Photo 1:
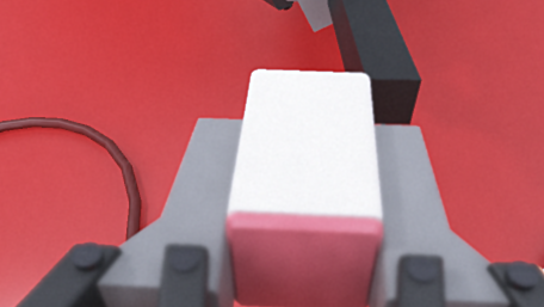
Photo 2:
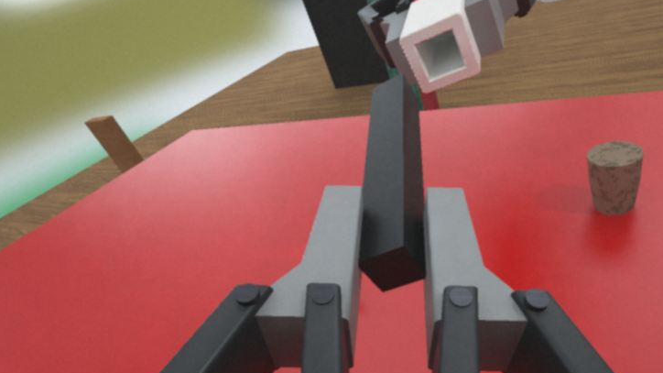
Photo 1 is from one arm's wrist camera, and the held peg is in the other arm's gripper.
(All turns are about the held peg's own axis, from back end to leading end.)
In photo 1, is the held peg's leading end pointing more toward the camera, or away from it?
Toward

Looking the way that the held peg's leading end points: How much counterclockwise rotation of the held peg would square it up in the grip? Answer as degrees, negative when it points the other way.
-30
